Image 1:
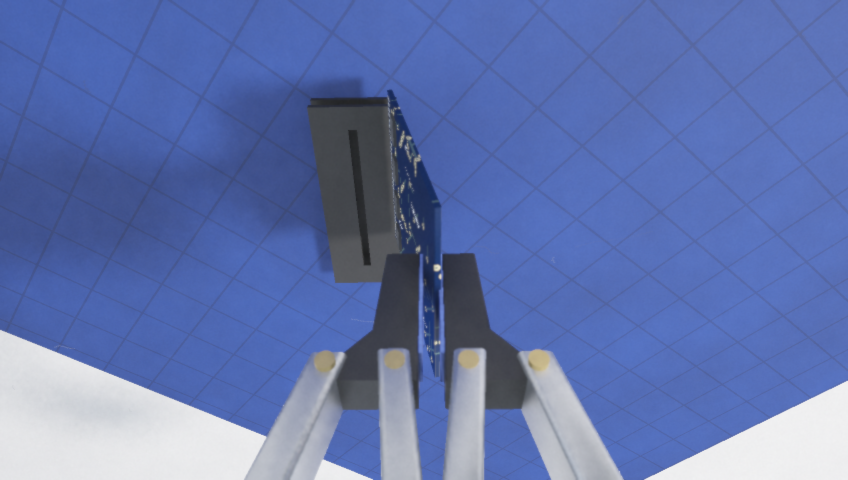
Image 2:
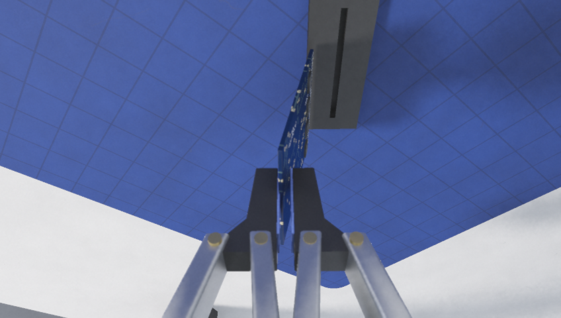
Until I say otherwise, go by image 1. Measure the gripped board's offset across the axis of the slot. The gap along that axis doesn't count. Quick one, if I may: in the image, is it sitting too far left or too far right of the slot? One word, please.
right
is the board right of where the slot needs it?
yes
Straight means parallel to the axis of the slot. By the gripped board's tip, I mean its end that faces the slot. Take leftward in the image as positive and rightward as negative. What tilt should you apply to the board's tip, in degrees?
-12°
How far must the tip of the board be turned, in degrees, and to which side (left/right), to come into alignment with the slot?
12 degrees, right
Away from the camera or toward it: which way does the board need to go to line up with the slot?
away
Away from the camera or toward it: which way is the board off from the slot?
toward
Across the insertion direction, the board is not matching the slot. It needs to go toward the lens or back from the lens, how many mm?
Back from the lens, 19 mm.
